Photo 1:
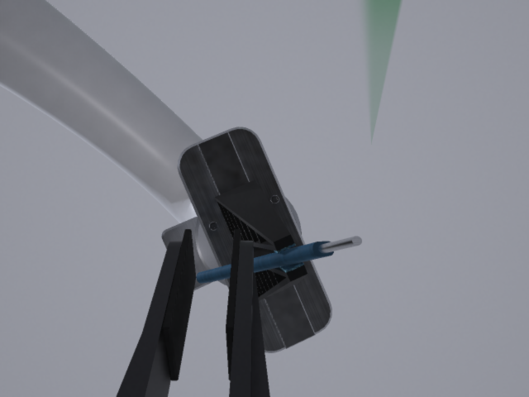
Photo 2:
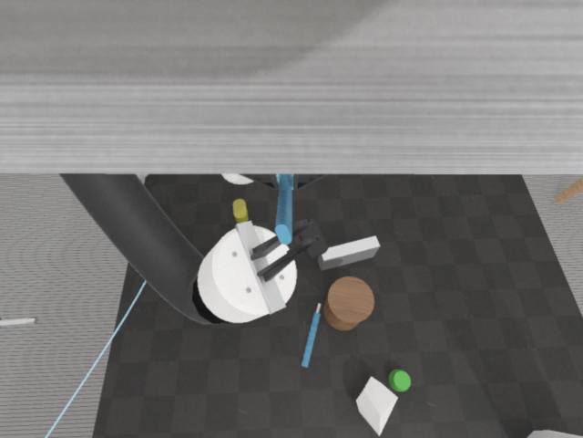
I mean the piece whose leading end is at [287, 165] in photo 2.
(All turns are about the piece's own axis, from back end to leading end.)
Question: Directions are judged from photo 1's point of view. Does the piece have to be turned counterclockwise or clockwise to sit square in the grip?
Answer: Counterclockwise

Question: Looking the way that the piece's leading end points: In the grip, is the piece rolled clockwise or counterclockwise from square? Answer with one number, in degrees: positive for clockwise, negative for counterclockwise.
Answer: -19
